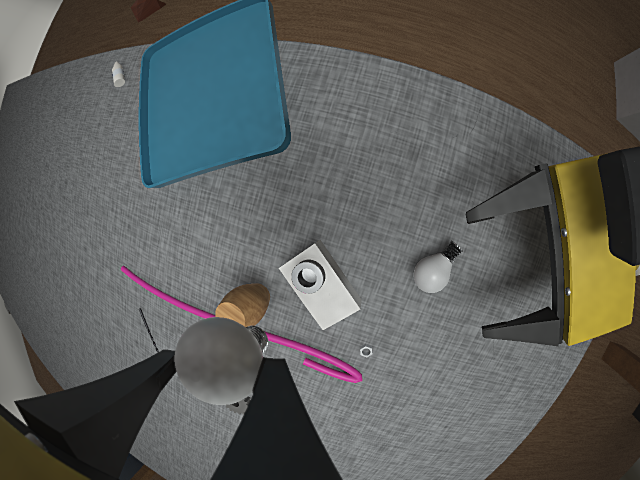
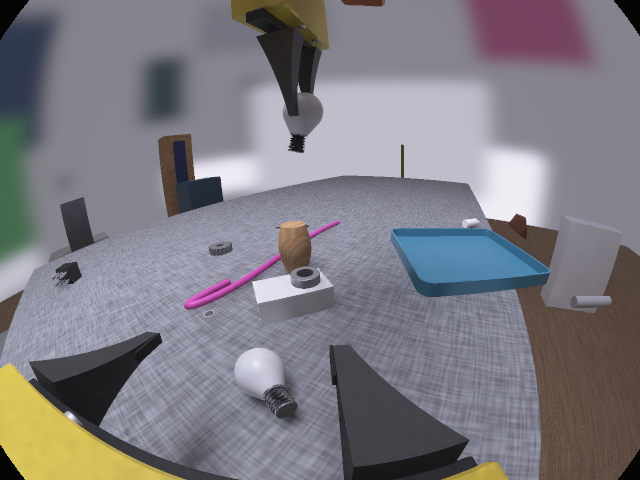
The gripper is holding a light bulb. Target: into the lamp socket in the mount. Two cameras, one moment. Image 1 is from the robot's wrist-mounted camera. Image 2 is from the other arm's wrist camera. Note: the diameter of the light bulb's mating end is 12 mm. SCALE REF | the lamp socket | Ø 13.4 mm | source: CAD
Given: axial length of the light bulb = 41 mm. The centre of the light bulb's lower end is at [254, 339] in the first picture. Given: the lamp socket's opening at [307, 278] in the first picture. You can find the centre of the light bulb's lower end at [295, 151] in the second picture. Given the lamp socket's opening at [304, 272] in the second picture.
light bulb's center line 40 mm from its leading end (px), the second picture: [306, 93]
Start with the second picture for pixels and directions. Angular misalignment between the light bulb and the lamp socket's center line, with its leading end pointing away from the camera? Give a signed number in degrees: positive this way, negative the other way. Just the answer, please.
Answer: 6.4
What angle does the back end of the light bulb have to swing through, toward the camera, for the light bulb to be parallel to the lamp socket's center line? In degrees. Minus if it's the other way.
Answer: -6.4
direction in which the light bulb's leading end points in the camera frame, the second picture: [-0.18, 0.89, 0.42]
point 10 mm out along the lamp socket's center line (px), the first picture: [303, 282]
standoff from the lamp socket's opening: 89.3 mm
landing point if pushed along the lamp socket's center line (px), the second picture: [304, 273]
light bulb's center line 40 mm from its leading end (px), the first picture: [195, 374]
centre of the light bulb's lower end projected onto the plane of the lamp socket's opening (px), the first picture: [308, 278]
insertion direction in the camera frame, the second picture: [0.05, 0.94, 0.35]
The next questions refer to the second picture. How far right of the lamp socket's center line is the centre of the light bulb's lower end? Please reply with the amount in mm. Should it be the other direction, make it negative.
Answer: -0.3
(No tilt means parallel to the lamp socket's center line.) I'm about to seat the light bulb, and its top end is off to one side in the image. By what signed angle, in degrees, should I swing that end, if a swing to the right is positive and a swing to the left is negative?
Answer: -12.4°
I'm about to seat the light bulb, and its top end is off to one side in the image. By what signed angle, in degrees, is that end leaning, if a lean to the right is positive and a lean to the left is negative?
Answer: 12.4°
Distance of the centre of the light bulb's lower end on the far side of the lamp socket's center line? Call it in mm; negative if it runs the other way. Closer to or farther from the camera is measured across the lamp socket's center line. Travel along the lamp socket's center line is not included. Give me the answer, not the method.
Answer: -1.1
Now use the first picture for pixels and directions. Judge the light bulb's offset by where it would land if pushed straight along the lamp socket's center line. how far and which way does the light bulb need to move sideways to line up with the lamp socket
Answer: 1.1 mm left
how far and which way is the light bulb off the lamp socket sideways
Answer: 1.1 mm right
